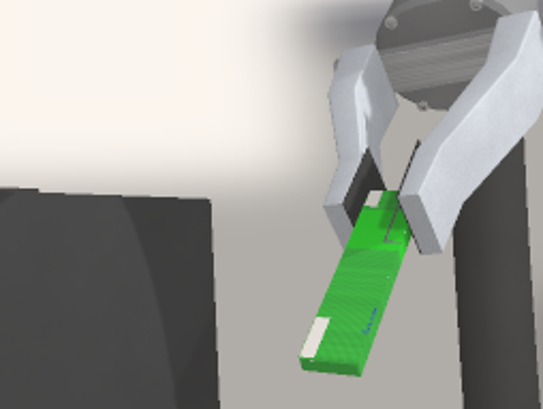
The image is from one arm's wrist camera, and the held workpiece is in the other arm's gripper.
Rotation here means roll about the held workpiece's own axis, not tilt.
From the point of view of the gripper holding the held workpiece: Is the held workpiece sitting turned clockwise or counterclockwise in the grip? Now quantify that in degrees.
counterclockwise, 11°

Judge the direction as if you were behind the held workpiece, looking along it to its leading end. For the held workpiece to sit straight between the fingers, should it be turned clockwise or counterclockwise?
clockwise

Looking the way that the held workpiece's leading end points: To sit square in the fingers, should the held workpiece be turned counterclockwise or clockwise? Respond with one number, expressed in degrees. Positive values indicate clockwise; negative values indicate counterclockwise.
11

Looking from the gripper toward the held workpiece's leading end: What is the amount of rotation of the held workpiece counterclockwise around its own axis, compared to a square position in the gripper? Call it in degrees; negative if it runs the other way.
11
